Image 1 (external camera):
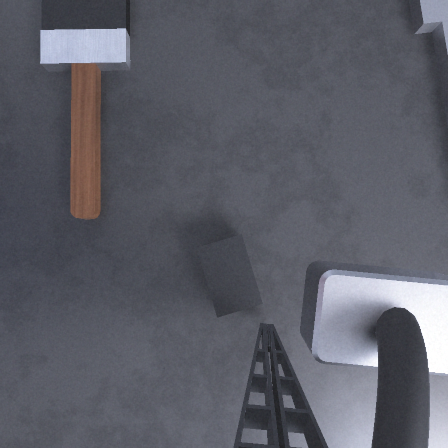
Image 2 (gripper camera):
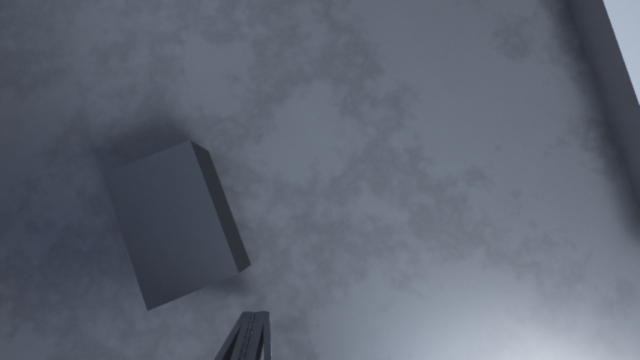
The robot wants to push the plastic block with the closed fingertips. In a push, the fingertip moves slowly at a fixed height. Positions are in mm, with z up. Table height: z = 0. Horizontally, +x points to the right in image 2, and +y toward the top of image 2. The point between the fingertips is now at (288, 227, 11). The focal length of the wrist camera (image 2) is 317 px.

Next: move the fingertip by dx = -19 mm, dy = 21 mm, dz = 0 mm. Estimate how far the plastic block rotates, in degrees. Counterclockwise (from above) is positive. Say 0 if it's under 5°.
0
